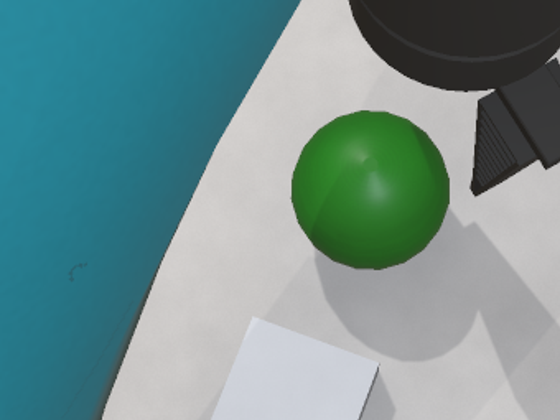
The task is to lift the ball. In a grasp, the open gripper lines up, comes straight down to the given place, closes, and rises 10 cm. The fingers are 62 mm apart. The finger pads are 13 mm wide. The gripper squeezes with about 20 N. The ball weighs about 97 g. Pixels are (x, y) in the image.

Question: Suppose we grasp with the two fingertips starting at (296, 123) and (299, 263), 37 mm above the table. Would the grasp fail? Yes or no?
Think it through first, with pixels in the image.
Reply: Way in: clear.
The fingers overlap it by 19 mm from their tips.
They meet a corner or a slope.
That's too steep for friction to hold.
Answer: Yes
